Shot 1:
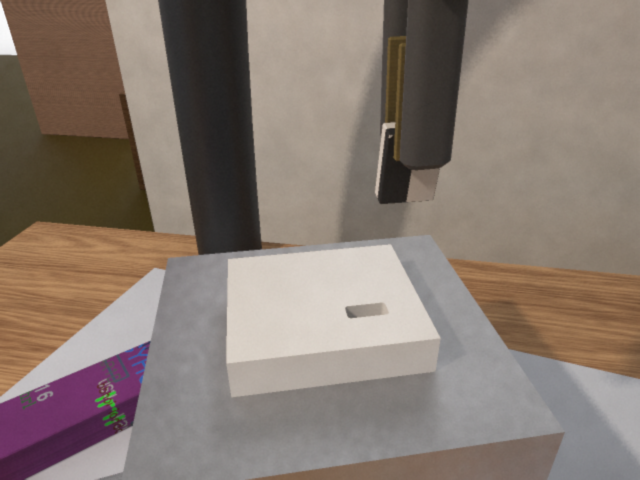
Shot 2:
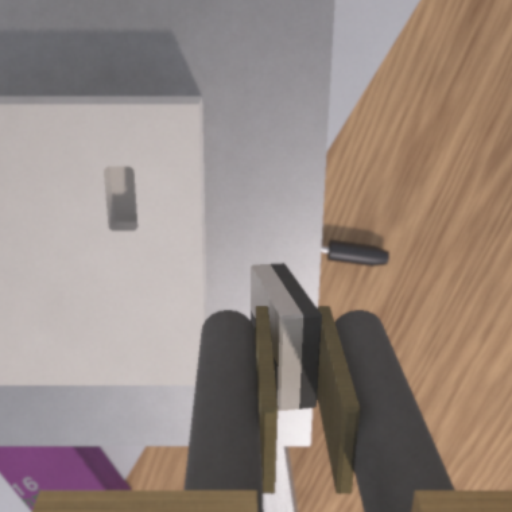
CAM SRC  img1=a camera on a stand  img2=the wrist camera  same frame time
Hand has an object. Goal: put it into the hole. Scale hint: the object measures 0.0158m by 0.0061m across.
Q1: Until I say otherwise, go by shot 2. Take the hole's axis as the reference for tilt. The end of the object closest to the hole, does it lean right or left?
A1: It leans left.

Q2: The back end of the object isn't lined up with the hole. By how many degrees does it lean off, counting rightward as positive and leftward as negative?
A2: +10°

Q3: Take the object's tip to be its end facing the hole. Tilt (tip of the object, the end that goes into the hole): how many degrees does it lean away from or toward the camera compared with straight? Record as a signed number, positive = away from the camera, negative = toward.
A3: 3°

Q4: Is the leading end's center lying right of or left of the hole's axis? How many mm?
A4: Right, 36 mm
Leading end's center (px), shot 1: (403, 196)
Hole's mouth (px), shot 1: (366, 310)
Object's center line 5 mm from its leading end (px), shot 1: (406, 182)
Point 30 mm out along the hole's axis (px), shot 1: (369, 250)
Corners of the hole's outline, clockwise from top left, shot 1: (344, 306), (384, 302), (389, 314), (348, 318)
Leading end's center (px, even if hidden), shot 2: (267, 305)
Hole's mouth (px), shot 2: (121, 199)
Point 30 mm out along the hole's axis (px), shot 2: (100, 232)
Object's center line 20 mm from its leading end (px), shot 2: (296, 358)
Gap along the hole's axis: 71 mm
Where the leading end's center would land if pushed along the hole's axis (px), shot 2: (256, 201)
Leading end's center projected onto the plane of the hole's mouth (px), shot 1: (388, 374)
